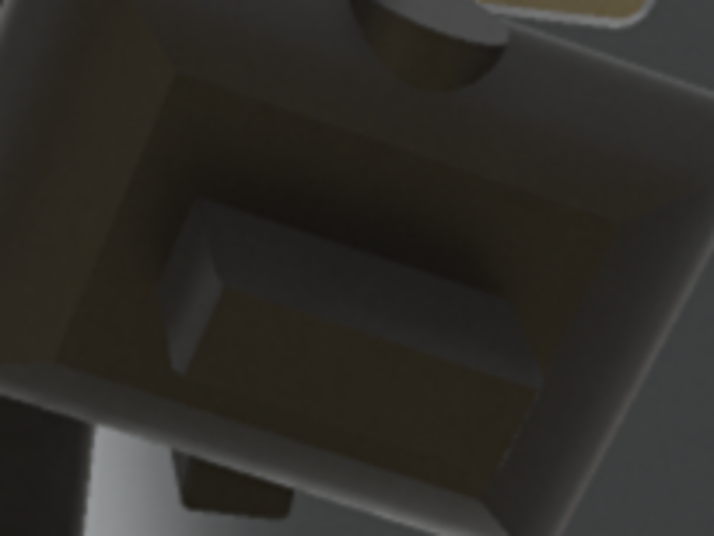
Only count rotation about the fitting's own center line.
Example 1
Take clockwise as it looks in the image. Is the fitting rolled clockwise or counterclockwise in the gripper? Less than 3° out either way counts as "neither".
clockwise

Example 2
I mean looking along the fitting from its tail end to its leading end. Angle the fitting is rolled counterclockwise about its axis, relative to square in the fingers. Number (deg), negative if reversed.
12

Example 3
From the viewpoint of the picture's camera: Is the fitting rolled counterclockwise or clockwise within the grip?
clockwise

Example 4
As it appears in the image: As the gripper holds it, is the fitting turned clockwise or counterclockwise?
clockwise
